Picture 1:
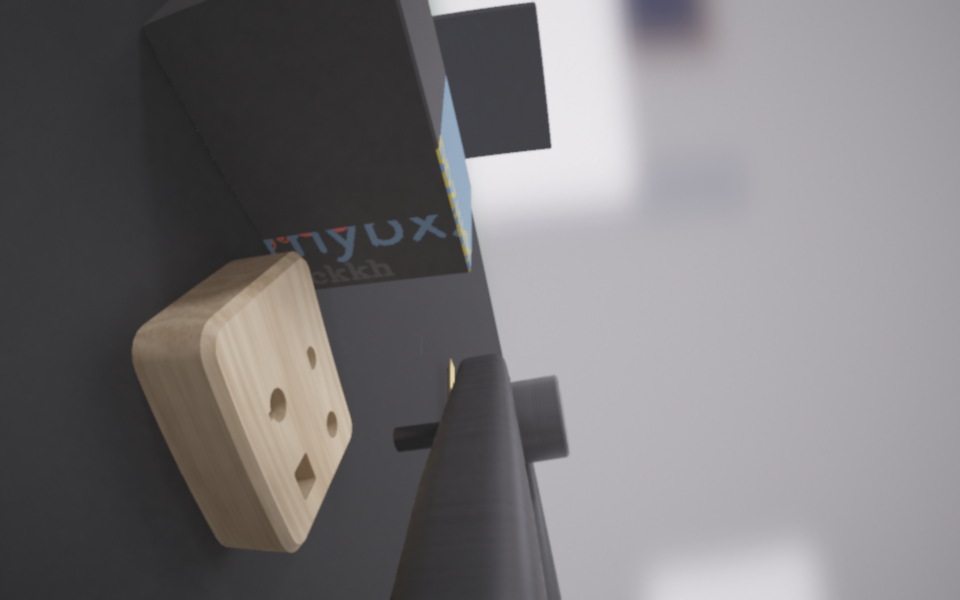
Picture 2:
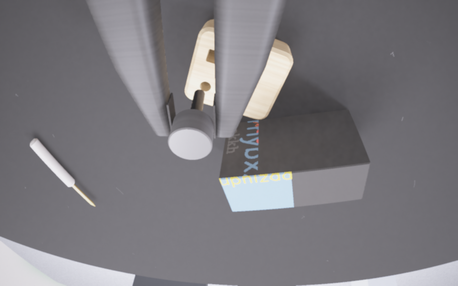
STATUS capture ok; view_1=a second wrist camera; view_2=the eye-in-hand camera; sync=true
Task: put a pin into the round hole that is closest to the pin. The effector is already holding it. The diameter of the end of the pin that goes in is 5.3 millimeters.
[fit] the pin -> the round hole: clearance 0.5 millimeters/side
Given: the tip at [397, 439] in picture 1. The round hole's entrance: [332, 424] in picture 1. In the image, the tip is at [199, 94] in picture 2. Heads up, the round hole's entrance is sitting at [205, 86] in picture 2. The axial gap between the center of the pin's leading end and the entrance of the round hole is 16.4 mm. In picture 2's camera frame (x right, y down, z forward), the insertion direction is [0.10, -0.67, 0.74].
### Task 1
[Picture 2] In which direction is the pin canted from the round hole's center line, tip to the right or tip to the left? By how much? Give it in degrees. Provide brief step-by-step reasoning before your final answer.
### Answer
Tip at [199, 94]
30 mm back along its center line: [191, 136]
If it were straight, that would be at [185, 134]
The difference has a component of 6.4 px to the right
At about 2.55 px/mm, that's 6.4 / 2.55 = 2.5 mm
Its back end leans asin(2.5 / 30) = 5° that way, so its tip points to the left
Answer: left, 5°
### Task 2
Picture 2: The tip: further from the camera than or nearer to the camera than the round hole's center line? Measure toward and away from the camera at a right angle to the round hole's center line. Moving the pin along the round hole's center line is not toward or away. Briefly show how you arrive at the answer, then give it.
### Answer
Picture 2: tip at [199, 94], round hole at [205, 86]
Picture 1: tip at [397, 439], round hole at [332, 424]
Let g be the gap along the axis, d the offset away from picture 2's camera, and s the offset to the right in picture 2
s ≈ -1.5 mm
In picture 2 it looks 4.3 mm out along the axis: 0.52 g + 0.85 d + 0.01 s = 4.3
In picture 1 it looks 13.6 mm out along the axis: 0.92 g + 0.34 d - 0.21 s = 13.6
Solving: g = 16.2 mm, d = -4.9 mm
Answer: nearer
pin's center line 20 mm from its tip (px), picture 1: [490, 427]
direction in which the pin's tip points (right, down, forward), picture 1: [-0.97, 0.18, 0.14]
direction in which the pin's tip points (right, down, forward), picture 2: [0.02, -0.69, 0.72]
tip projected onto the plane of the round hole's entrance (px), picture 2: [205, 78]
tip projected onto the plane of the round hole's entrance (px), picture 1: [326, 442]
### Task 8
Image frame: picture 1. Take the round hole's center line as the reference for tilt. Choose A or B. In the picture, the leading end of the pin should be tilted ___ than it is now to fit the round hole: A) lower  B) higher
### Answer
B
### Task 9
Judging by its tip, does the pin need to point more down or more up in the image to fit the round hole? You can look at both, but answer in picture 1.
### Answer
up
